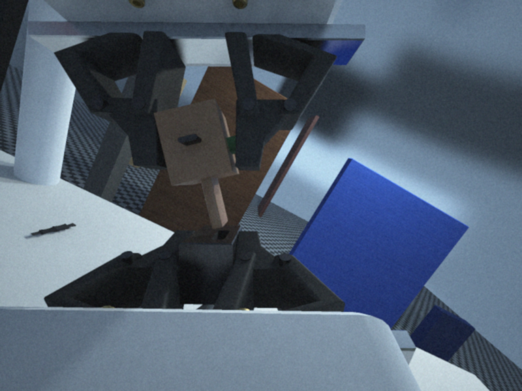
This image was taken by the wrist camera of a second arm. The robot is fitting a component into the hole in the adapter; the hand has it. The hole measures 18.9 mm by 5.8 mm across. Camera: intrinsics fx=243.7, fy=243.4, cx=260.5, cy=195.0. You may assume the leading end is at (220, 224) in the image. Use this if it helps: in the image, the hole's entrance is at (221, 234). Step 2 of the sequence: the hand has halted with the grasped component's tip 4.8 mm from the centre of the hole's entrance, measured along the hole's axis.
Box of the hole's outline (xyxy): [209, 230, 230, 239]
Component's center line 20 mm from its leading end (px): (209, 179)
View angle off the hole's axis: 78 deg
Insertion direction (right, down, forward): [-0.01, 1.00, 0.06]
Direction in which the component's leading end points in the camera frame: [0.23, 0.97, 0.05]
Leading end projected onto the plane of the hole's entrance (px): (220, 235)
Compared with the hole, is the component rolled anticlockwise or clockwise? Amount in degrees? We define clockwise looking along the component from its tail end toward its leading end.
1 deg anticlockwise
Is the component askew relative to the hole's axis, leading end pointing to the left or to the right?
Right
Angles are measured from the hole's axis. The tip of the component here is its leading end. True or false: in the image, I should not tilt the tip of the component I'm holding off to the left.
False
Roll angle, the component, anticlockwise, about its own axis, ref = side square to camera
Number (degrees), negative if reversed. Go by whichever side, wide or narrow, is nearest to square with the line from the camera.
-11
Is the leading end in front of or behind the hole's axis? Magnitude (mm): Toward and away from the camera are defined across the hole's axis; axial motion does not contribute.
2 mm in front
